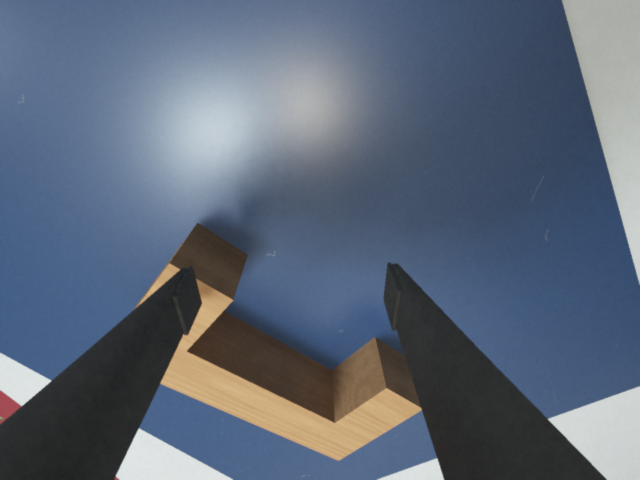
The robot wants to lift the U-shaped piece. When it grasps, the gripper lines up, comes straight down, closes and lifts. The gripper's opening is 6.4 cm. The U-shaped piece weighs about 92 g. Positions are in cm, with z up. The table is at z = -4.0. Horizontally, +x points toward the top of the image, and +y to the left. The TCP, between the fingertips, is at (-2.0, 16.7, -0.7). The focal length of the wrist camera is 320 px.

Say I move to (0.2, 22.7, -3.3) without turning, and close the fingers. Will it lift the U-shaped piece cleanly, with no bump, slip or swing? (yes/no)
no

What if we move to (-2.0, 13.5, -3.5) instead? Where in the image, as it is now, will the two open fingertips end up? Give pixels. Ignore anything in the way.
(296, 242) and (448, 239)

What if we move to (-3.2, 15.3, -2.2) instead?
(252, 286) and (410, 283)

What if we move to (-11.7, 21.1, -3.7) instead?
(170, 387) and (282, 384)

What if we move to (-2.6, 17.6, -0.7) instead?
(177, 299) and (359, 295)

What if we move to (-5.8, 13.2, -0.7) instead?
(305, 358) and (463, 355)
